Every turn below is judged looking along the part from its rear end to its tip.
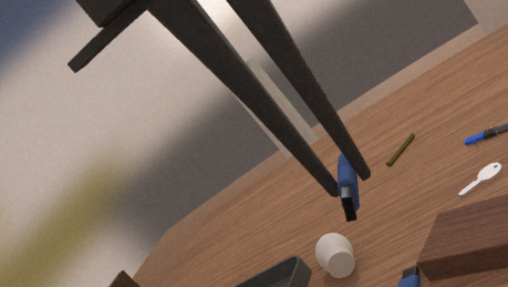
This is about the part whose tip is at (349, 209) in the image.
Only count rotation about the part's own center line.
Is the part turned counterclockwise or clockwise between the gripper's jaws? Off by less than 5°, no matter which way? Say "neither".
Counterclockwise
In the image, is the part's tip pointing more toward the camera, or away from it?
Toward
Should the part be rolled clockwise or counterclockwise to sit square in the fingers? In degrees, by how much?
21° clockwise
